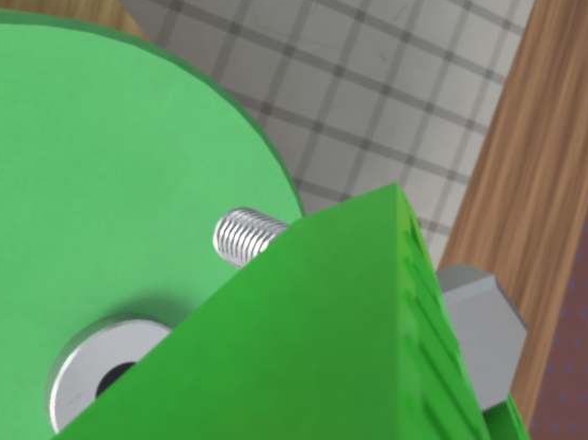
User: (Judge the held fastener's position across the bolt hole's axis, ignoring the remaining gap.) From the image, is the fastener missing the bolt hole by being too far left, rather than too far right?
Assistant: No
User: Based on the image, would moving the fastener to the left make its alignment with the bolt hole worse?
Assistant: No
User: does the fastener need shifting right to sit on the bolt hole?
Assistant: no
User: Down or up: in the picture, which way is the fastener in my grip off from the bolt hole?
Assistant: up
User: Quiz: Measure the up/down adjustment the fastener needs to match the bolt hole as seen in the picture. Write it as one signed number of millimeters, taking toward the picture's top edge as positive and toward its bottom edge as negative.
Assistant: -24 mm
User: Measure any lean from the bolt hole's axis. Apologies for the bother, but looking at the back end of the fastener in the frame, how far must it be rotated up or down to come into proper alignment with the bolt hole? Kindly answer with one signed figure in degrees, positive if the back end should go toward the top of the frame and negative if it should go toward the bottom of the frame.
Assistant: -1.7°
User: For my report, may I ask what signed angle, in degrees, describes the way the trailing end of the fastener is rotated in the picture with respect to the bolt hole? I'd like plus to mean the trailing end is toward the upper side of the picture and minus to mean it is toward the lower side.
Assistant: +1.7°
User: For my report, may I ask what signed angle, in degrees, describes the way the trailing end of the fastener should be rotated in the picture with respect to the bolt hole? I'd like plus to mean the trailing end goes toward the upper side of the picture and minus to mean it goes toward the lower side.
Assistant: -1.7°
